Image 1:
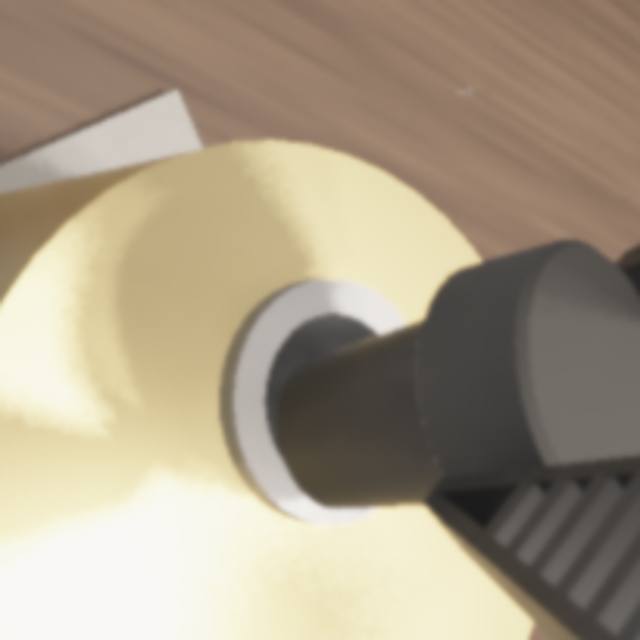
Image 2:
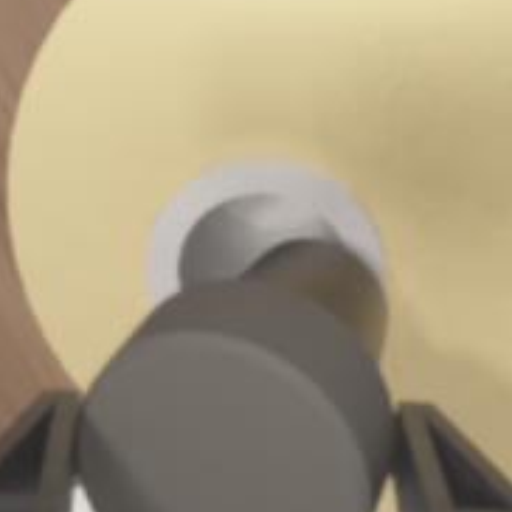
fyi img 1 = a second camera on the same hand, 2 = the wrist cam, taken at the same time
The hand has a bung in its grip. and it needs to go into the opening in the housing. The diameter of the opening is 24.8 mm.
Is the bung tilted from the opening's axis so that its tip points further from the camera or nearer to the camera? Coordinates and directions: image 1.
nearer
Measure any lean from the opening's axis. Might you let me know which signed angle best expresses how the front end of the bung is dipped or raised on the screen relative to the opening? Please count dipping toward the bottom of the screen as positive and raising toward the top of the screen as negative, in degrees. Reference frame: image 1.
+10°
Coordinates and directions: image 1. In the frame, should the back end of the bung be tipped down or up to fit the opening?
down
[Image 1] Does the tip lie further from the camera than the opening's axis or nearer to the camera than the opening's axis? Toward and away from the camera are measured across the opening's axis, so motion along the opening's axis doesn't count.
nearer
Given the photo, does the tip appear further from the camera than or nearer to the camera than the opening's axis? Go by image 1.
nearer
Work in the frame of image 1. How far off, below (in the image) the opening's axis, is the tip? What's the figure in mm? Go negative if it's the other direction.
4
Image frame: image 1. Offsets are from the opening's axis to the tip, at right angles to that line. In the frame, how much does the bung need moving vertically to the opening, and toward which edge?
4 mm, toward the top edge
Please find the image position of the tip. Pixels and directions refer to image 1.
[329, 434]
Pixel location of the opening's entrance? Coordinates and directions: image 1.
[337, 401]
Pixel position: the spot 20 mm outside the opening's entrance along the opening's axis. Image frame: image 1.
[435, 401]
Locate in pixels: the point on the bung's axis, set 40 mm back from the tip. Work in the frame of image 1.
[585, 381]
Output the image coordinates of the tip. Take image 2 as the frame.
[315, 307]
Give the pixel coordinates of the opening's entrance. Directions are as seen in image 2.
[263, 273]
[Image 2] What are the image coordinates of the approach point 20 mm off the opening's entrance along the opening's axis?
[256, 346]
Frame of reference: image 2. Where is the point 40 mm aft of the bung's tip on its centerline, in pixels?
[221, 469]
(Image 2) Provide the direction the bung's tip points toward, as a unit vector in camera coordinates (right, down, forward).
[0.34, -0.21, 0.92]
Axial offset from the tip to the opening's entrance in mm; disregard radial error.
6 mm
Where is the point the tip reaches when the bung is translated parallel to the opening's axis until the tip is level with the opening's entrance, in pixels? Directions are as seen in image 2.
[315, 286]
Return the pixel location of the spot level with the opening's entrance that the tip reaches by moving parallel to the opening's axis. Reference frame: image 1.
[301, 433]
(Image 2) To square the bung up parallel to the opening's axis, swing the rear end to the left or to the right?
right
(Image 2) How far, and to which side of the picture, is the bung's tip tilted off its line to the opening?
14° to the right
